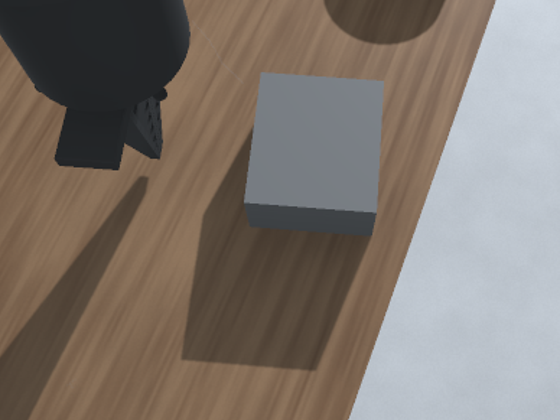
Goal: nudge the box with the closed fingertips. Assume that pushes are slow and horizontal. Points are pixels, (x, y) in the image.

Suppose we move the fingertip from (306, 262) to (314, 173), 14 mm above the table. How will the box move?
It slides along with almost no turn.
